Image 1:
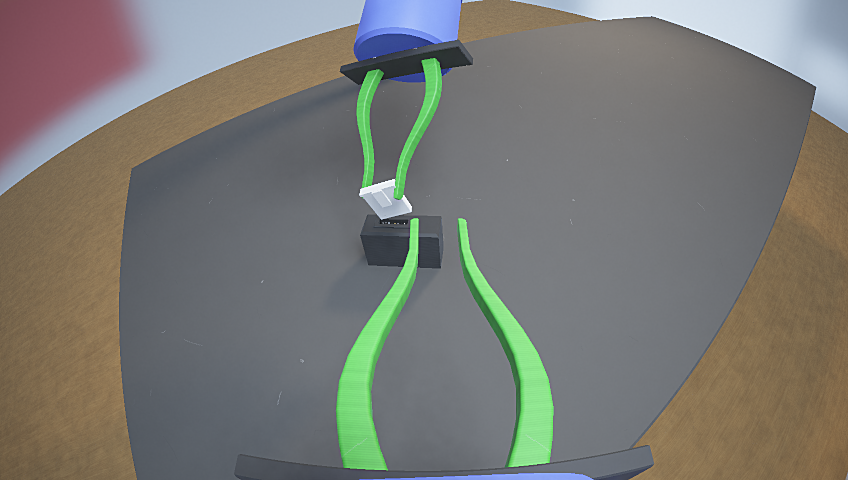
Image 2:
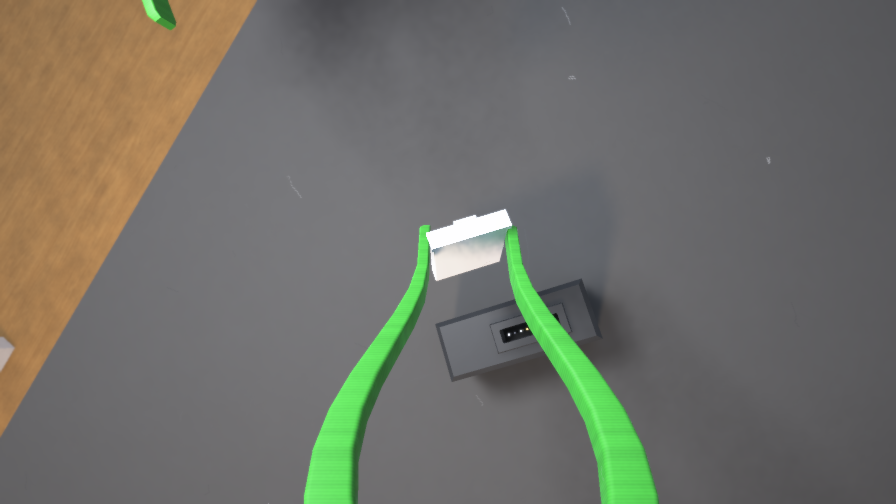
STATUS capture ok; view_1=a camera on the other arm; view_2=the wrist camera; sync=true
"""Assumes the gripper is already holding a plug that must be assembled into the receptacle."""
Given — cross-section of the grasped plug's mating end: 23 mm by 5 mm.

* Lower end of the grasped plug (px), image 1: (396, 213)
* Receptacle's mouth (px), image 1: (393, 221)
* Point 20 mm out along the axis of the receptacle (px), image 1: (389, 202)
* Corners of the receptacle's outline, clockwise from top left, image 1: (379, 219), (408, 219), (407, 224), (378, 223)
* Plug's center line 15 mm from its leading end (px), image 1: (386, 199)
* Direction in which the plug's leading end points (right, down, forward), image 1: [0.39, 0.54, 0.74]
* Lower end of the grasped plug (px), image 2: (465, 264)
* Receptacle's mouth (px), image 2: (529, 328)
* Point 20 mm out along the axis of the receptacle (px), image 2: (526, 330)
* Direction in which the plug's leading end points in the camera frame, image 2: [0.00, 0.40, 0.92]
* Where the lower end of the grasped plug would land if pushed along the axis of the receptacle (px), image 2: (481, 272)
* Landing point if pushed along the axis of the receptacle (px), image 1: (402, 246)
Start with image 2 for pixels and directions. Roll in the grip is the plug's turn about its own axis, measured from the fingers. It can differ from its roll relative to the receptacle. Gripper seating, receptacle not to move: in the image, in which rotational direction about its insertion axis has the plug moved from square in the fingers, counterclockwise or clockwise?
Counterclockwise
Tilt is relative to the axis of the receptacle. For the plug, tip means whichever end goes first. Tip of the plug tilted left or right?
Left
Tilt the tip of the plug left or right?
Right
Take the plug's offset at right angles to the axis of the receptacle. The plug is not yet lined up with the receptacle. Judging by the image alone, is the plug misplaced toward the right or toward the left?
Toward the left
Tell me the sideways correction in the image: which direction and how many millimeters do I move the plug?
Right, 19.1 mm
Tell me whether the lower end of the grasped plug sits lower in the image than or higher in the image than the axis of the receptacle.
Higher
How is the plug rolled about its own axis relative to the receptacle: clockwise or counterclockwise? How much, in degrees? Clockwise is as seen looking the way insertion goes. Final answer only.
3° counterclockwise
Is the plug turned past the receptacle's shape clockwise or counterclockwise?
counterclockwise
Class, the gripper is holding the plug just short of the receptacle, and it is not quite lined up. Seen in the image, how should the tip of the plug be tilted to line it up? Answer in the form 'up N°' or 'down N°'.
up 16°
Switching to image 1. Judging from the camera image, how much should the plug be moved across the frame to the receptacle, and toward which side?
3.3 mm toward the left
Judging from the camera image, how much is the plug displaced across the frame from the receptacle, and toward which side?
3.3 mm toward the right
